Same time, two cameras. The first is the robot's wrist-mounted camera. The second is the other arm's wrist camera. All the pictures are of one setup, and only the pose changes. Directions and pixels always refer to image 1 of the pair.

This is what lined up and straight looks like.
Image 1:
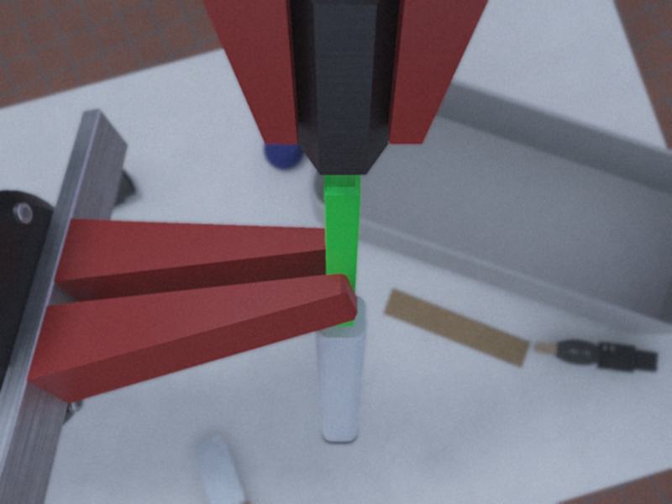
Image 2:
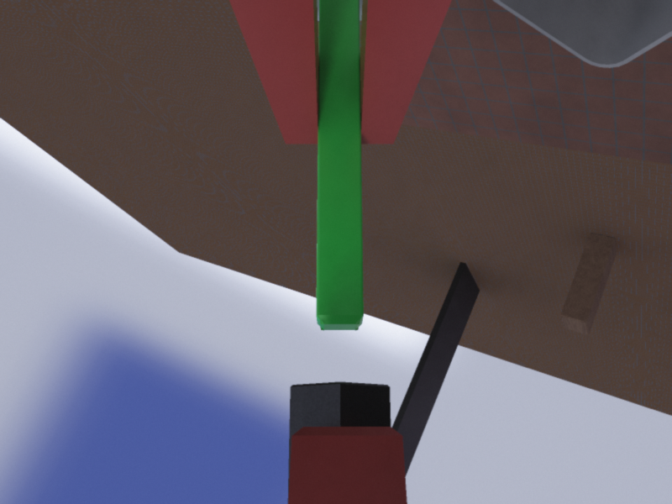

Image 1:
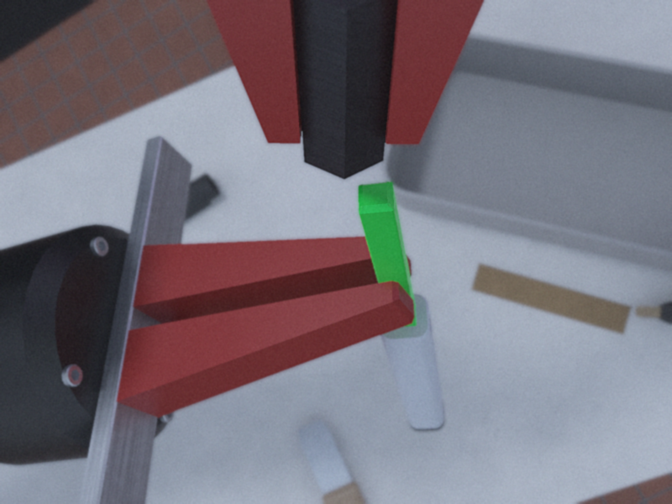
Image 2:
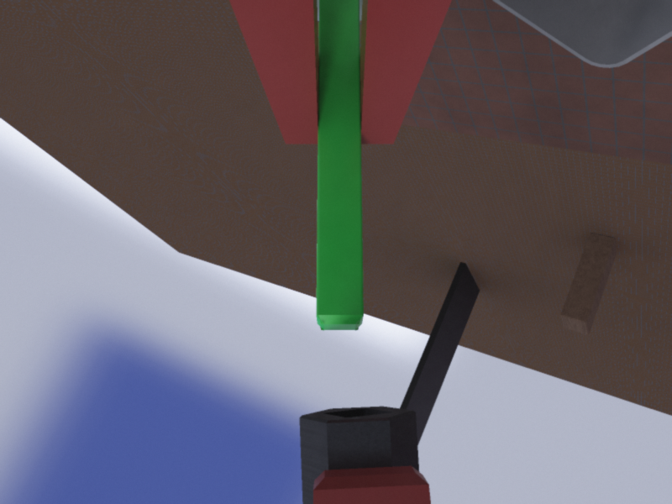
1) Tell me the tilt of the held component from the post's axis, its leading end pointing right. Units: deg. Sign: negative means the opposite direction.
-10.8

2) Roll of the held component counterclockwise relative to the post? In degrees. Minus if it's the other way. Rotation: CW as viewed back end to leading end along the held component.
-28.4

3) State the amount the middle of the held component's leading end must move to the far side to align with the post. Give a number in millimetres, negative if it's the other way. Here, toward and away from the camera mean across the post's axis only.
-2.8

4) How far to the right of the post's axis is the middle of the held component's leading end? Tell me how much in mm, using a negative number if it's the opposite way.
-3.2

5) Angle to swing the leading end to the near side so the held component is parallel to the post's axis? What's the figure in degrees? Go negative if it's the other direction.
-0.7
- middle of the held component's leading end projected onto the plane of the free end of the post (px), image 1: (354, 186)
